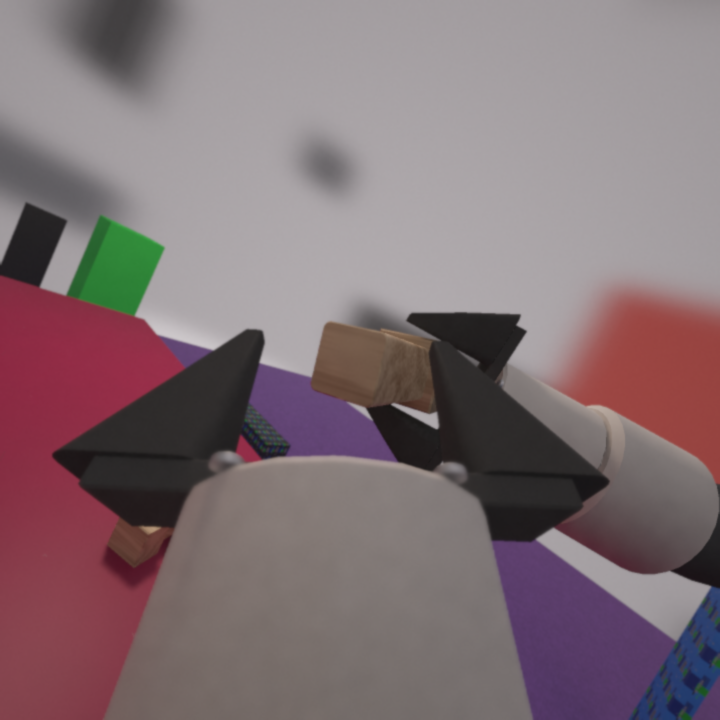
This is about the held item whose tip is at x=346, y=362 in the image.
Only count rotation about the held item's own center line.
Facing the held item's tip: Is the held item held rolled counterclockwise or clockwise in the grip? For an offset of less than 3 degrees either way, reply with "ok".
Counterclockwise
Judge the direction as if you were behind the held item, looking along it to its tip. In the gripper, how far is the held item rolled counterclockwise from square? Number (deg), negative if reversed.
-17
